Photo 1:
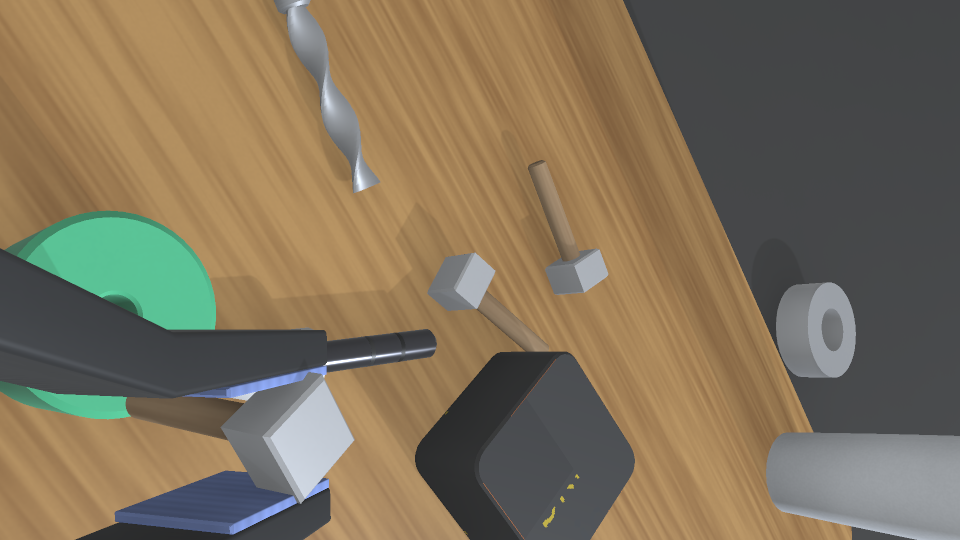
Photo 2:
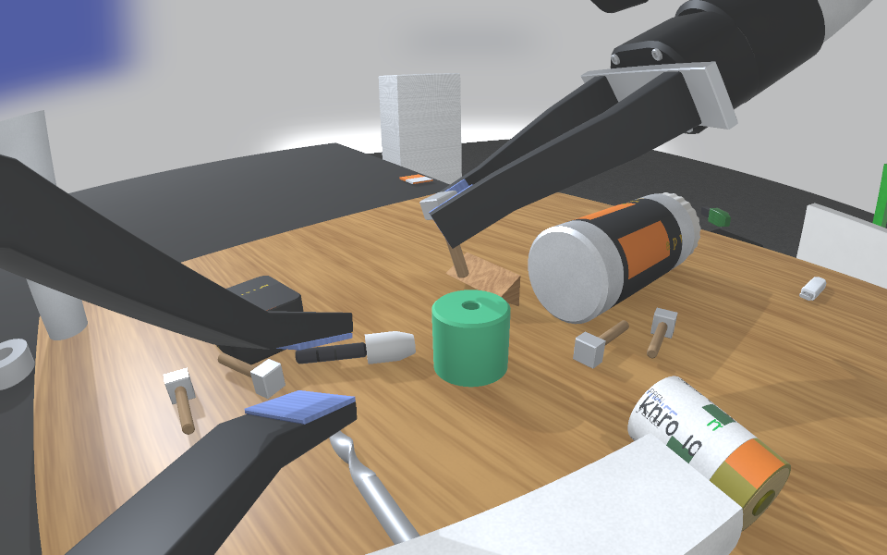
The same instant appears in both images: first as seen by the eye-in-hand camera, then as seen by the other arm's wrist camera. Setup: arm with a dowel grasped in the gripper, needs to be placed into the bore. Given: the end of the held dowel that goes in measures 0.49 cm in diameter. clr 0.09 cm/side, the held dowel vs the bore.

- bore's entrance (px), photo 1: [115, 316]
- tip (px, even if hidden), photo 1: [139, 400]
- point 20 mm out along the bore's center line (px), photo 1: [162, 310]
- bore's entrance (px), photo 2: [471, 305]
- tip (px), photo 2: [463, 276]
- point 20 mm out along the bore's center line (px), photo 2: [471, 257]
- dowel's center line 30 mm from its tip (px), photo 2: [441, 206]
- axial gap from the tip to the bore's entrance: 7.2 mm
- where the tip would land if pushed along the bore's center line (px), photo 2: [463, 292]
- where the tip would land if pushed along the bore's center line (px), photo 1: [123, 399]

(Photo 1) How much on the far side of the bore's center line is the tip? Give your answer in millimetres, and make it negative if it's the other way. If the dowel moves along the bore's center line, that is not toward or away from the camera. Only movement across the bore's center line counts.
1.6

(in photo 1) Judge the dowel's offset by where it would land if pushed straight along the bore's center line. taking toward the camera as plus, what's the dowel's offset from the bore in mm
-1.6 mm

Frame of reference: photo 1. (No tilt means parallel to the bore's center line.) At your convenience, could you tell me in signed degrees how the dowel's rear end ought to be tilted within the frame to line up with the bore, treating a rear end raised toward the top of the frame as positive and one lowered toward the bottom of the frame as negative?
+6°

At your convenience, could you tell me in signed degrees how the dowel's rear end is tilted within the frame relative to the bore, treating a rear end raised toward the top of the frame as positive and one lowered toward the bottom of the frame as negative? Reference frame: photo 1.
-6°

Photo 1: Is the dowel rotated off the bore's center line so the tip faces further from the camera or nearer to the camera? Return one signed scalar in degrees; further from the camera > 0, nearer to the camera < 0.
-16

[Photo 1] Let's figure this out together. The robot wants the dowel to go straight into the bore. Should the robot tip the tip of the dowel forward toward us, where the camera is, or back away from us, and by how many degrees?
Back away from us, 16 degrees.

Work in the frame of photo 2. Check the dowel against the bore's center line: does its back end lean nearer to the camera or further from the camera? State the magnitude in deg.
further, 4°

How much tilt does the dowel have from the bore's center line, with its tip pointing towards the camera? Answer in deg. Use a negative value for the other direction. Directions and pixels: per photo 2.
4
